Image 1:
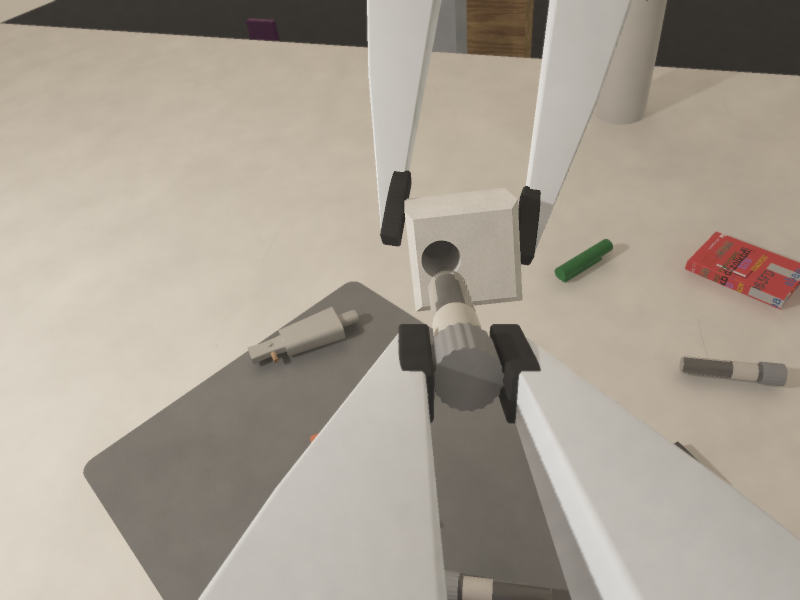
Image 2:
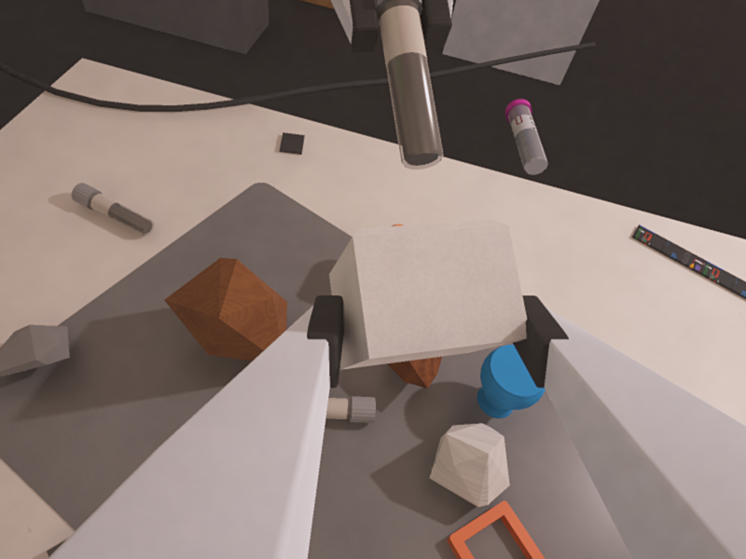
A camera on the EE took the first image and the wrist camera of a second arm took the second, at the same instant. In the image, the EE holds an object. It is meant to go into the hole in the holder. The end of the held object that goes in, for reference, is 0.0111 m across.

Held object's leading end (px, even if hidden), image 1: (447, 287)
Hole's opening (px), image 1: (441, 259)
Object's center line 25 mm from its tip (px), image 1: (454, 319)
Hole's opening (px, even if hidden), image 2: (440, 239)
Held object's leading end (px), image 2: (422, 161)
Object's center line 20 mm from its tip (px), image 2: (411, 92)
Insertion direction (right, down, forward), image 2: [0.14, 0.97, -0.19]
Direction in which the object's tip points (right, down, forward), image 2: [0.13, 0.97, -0.20]
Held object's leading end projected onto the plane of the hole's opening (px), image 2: (436, 242)
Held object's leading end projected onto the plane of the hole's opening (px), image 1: (442, 267)
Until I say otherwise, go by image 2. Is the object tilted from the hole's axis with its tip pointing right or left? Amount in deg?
0°
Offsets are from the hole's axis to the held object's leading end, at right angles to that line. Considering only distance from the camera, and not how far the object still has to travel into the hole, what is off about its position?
It is too far from the camera
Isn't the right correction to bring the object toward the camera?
Yes
